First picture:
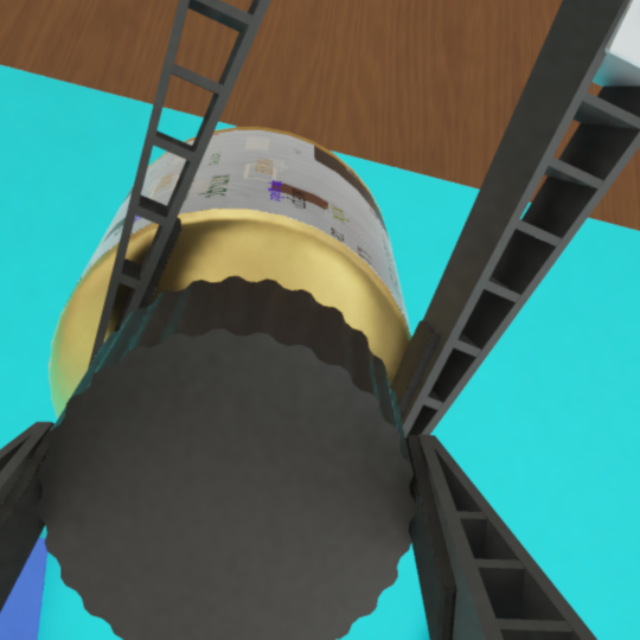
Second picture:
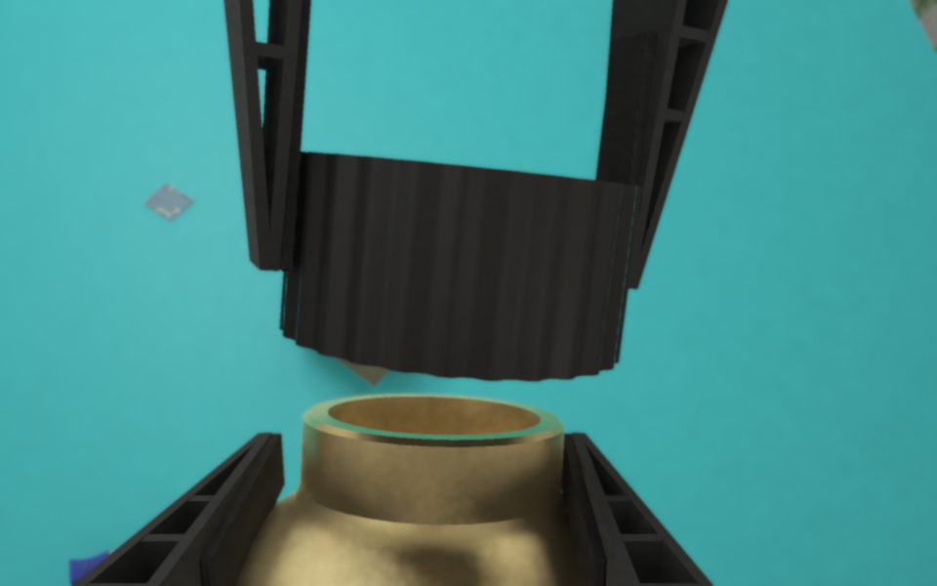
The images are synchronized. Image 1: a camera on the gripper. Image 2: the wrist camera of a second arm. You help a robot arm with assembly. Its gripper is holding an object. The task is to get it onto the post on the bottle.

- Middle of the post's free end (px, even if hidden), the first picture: [222, 459]
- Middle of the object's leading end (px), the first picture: [239, 429]
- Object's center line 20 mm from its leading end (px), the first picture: [228, 491]
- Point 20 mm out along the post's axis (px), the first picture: [212, 530]
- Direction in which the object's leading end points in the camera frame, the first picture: [0.02, -0.28, 0.96]
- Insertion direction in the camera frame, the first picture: [0.02, -0.39, 0.92]
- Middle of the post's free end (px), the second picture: [434, 413]
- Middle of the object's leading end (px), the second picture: [450, 337]
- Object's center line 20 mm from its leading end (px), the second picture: [464, 203]
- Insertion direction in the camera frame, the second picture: [-0.05, 1.00, 0.03]
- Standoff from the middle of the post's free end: 14.1 mm
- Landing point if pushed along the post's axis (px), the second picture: [446, 431]
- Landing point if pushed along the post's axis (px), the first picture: [244, 385]

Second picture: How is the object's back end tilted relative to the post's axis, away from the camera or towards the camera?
Towards

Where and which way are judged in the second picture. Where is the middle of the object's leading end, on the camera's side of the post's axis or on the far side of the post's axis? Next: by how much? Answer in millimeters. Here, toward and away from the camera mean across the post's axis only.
Camera's side, 15.2 mm

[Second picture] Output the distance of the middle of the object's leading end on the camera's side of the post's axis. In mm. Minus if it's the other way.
15.2

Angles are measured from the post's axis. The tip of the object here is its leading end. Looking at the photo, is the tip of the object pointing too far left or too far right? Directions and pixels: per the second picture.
It's pointing too far left.

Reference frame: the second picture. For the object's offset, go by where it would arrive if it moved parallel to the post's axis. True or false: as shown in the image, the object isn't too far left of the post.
True
